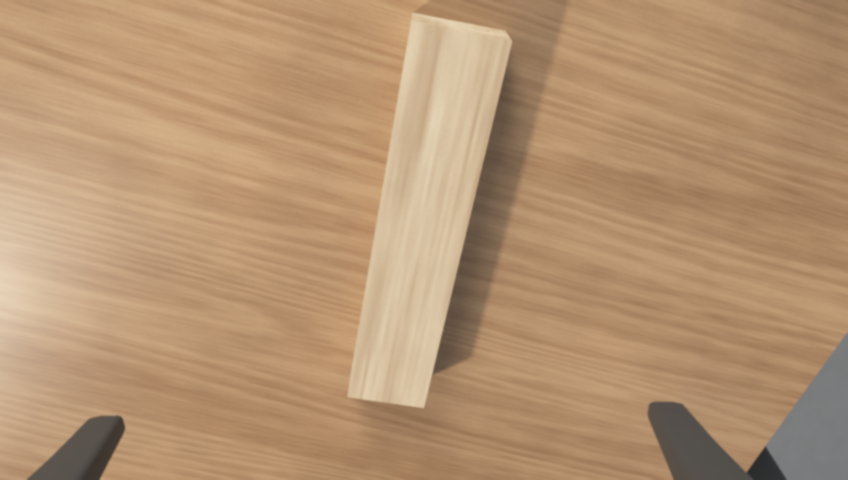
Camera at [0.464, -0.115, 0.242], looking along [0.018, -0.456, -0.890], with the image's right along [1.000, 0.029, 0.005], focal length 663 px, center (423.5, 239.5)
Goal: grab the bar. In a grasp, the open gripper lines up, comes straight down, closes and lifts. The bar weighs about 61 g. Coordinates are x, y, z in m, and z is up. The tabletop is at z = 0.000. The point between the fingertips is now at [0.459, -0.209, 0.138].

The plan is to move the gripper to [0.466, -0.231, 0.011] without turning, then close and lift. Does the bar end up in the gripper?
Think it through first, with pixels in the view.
Open fingertips: [281, 237] and [555, 230]
Their height above the table: 0.011 m
Way in: clear.
The fingers overlap it by 0.008 m from their tips.
Width at the pads: 0.034 m
Once gripped, the pads press on it about 10° from head-on.
Weight: about 61 g
Center of mass: [418, 231], 0.001 m horizontally from the middle of where it's gripped
The pads can hold that.
Answer: Yes

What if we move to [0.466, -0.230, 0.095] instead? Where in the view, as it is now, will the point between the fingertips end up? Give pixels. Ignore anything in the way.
[416, 367]

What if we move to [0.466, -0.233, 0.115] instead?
[417, 427]

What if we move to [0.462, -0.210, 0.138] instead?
[396, 420]

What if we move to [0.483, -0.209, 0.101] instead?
[486, 315]

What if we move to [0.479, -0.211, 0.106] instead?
[471, 334]

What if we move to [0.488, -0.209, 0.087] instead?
[497, 288]
